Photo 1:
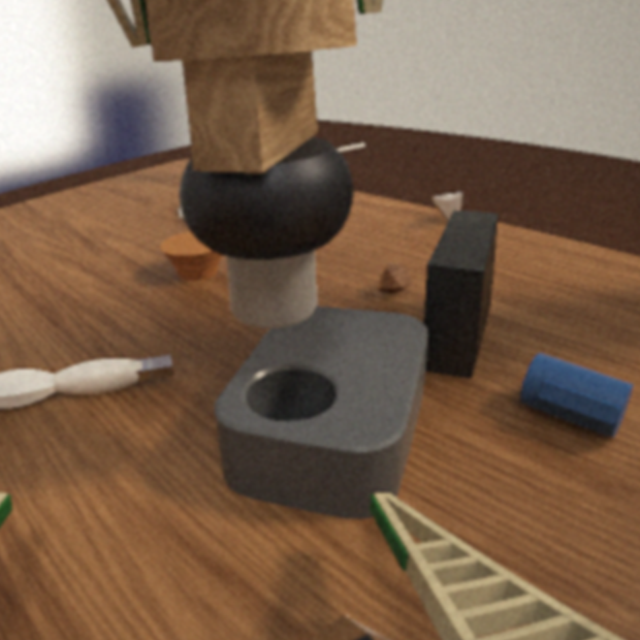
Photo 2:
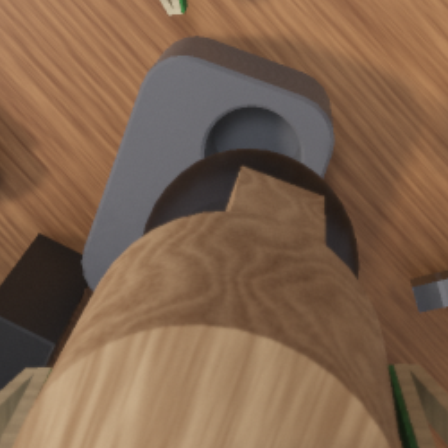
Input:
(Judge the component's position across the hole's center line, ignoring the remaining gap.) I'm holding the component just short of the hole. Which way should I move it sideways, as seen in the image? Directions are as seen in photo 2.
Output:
Left.
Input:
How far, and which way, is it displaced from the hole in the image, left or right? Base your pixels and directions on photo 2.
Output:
3.4 mm right
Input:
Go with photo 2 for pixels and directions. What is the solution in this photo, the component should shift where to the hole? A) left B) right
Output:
A
